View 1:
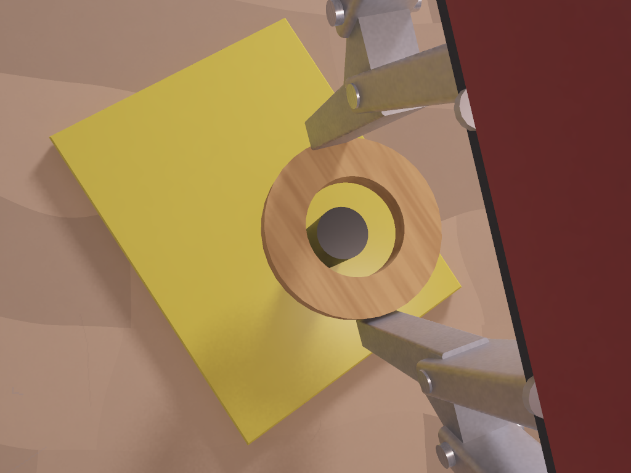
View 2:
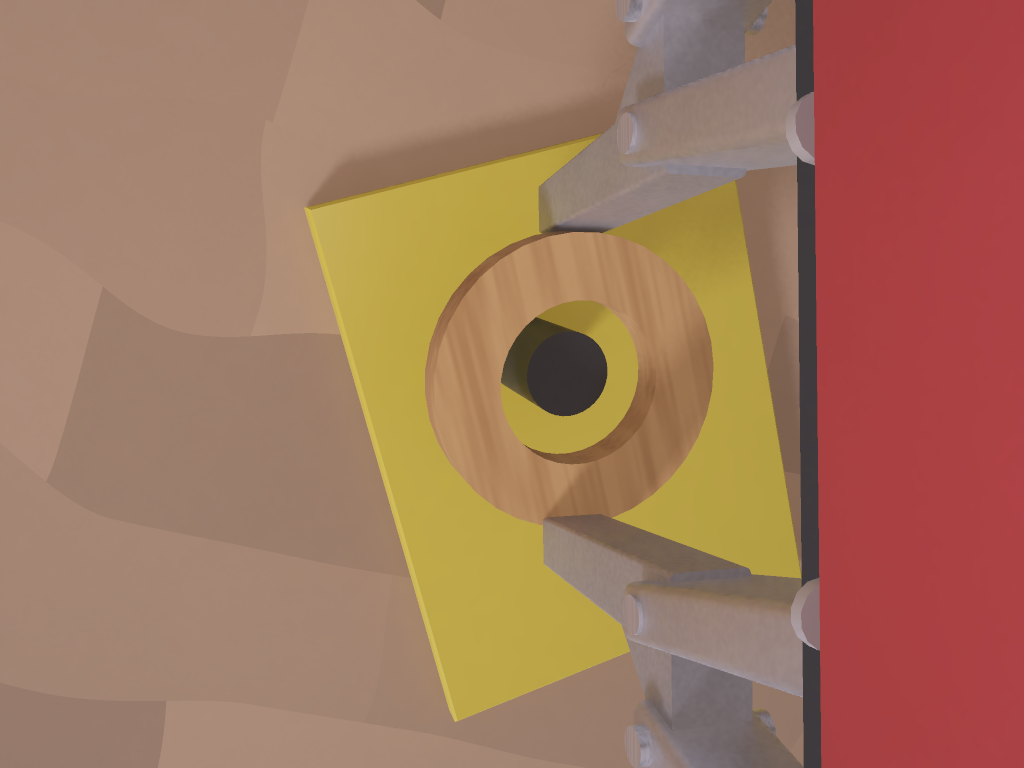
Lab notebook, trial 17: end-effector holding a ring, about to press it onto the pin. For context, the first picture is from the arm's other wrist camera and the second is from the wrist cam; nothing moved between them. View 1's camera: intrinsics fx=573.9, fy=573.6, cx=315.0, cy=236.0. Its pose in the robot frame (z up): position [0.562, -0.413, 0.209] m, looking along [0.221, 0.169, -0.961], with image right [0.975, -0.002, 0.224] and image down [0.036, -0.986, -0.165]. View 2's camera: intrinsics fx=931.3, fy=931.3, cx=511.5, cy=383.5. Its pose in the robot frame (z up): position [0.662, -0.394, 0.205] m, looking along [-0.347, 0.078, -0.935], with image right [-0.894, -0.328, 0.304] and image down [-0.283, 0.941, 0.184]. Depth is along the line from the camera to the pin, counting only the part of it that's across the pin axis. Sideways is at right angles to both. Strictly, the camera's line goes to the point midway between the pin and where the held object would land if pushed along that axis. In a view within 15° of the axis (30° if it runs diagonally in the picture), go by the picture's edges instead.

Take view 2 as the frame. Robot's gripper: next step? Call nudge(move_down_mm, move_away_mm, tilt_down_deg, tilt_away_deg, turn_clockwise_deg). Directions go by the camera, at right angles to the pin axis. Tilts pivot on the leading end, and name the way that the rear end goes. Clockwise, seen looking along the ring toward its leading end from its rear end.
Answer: nudge(-0.5, 1.1, 0, 0, 0)
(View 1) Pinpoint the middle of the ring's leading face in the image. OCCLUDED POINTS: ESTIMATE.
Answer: [348, 230]
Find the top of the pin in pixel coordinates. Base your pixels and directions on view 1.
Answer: [342, 232]
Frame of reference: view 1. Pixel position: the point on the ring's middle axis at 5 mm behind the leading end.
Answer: [354, 227]
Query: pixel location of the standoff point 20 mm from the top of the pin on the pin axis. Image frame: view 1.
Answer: [366, 217]
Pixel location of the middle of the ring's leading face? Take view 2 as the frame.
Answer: [565, 376]
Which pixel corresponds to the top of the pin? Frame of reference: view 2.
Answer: [567, 374]
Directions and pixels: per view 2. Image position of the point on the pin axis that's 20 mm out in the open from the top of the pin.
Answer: [618, 398]
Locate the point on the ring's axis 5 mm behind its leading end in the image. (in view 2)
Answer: [576, 381]
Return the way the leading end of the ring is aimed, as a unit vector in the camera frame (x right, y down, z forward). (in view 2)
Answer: [-0.31, -0.18, 0.93]
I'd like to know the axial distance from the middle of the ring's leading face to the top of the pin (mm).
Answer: 1.9 mm
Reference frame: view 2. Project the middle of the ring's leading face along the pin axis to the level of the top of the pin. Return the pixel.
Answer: [561, 374]
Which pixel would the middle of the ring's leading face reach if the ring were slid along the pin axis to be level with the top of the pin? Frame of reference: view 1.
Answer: [346, 231]
